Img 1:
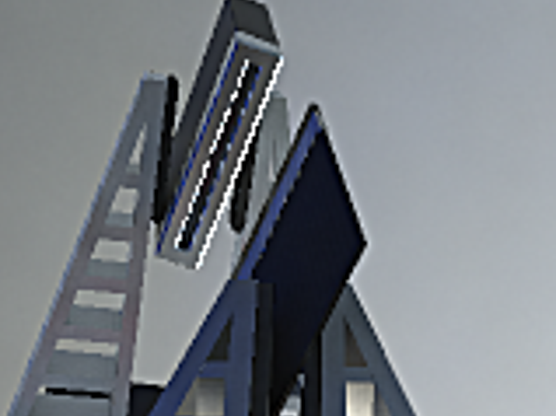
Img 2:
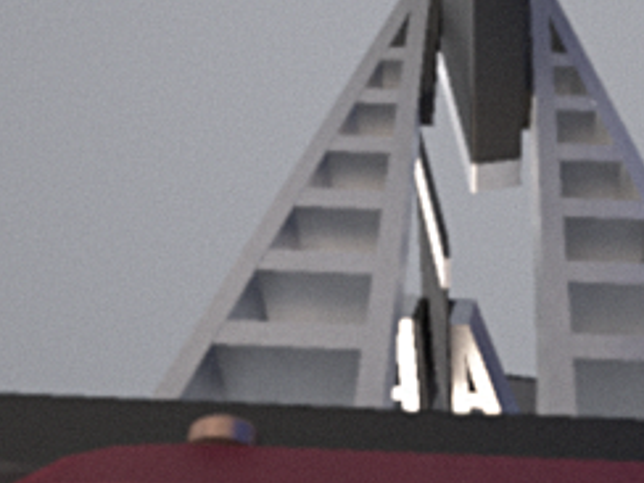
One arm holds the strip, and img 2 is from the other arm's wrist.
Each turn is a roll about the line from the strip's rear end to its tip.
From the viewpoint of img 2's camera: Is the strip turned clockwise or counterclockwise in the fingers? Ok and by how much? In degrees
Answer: 22° counterclockwise

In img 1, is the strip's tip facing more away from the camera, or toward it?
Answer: Away
